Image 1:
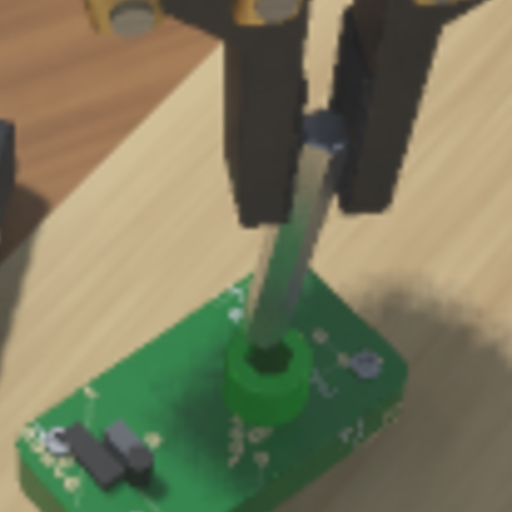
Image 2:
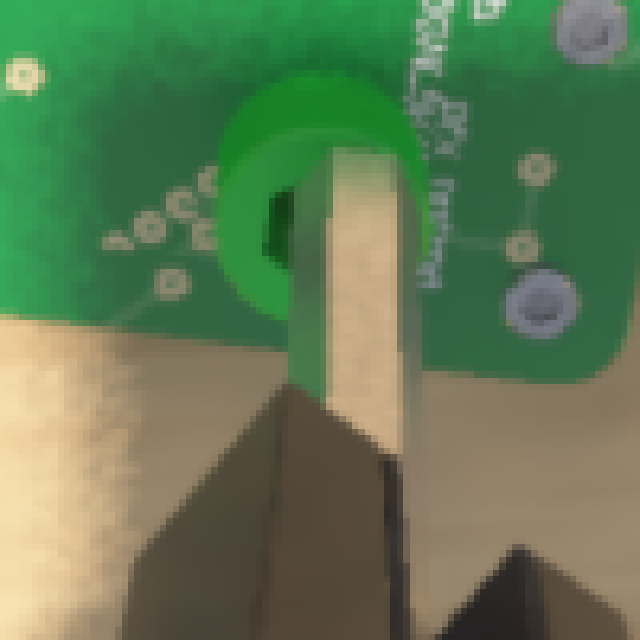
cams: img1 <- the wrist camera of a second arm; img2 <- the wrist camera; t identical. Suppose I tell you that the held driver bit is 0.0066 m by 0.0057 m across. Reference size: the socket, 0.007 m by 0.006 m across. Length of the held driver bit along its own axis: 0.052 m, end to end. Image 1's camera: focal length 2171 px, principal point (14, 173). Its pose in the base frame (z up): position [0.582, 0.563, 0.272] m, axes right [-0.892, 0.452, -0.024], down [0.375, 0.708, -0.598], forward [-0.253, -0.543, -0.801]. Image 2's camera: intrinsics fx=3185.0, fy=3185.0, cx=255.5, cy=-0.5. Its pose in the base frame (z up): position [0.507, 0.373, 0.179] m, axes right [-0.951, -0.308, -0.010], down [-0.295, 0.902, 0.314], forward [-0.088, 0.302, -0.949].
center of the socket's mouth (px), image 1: (268, 356)
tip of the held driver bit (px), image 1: (262, 329)
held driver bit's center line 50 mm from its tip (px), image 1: (323, 135)
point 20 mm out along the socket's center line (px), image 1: (279, 274)
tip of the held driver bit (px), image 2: (355, 194)
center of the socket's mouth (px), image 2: (321, 231)
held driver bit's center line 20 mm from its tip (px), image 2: (355, 396)
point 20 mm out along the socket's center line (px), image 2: (325, 390)
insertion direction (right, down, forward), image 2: [0.01, -0.31, 0.95]
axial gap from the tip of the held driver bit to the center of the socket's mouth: 2 mm
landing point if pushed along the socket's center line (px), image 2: (355, 183)
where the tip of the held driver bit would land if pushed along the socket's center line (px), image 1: (261, 336)
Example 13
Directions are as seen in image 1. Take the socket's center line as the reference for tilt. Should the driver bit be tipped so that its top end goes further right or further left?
left
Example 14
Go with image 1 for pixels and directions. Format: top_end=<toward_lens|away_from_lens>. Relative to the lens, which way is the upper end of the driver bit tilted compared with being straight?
top_end=toward_lens
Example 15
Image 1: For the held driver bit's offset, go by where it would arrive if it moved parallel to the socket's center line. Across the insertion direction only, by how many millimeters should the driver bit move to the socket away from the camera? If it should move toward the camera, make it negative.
-3 mm
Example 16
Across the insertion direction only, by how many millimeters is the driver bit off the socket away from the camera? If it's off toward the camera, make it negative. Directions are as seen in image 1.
+3 mm
